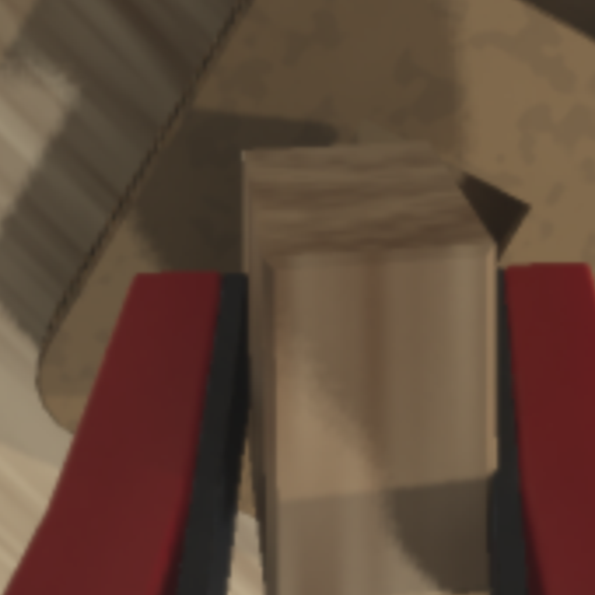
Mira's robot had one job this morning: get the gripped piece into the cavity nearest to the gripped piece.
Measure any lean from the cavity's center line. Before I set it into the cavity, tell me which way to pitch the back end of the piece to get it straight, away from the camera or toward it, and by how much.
Away from the camera by 6.1°
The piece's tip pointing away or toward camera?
away
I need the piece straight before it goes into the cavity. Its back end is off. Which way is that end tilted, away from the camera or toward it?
Toward the camera.
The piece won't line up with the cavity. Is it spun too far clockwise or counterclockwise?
It's spun 30.2° too far counterclockwise.
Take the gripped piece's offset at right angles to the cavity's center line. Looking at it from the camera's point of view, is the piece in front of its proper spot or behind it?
front
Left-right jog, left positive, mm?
-3 mm
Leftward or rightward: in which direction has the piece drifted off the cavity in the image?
Leftward
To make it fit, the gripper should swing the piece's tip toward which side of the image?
Right
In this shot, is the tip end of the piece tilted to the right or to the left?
It's tilted to the left.
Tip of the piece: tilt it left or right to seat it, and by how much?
Right by 3.9°
